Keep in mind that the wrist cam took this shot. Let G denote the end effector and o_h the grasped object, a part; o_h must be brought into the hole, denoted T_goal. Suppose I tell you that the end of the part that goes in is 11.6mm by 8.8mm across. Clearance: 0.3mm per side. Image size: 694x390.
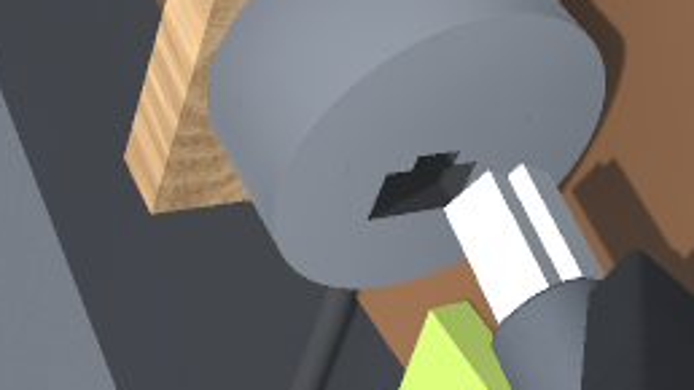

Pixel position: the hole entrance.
(422, 190)

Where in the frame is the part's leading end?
(498, 197)

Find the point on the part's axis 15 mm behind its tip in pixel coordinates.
(558, 314)

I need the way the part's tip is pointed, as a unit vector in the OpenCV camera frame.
[-0.46, -0.73, 0.51]

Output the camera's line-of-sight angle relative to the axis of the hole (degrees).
56

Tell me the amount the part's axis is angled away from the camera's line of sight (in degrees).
62

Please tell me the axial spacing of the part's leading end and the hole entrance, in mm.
11

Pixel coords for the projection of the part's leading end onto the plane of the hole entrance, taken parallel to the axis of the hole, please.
(451, 131)

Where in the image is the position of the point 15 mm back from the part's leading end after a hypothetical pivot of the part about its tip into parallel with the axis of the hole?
(572, 301)

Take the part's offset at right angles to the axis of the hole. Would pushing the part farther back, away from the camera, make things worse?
No

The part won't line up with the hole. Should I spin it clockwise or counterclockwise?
Spin it 24° counterclockwise.

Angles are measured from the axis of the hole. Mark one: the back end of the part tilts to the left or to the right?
left

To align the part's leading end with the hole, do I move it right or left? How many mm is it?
6 mm left

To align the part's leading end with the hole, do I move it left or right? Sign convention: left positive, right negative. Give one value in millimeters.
+6

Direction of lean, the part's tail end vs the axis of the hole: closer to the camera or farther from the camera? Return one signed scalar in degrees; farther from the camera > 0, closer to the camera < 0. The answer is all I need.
+3

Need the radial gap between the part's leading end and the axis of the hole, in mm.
9
